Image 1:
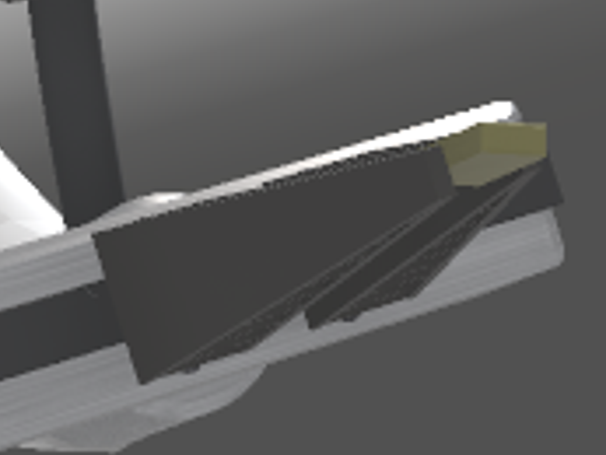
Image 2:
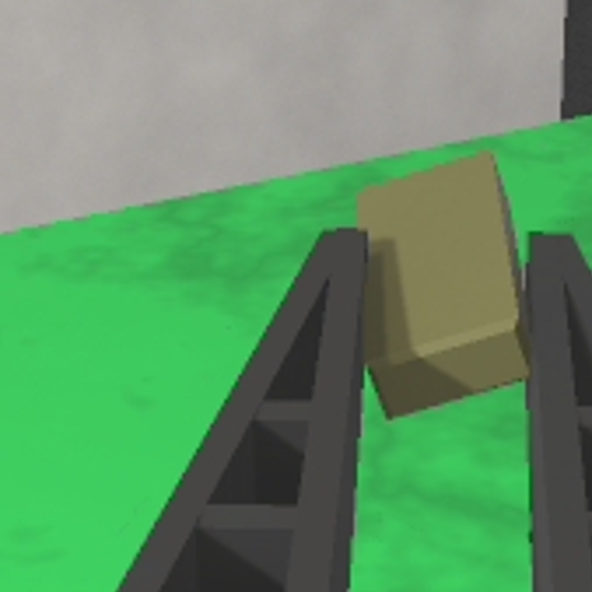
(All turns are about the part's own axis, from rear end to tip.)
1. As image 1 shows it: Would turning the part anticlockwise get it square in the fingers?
Yes
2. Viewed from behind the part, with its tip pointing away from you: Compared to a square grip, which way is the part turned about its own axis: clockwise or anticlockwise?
Anticlockwise
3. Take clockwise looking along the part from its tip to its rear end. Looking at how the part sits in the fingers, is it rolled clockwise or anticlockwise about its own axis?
Clockwise
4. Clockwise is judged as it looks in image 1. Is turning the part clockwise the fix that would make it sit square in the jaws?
No
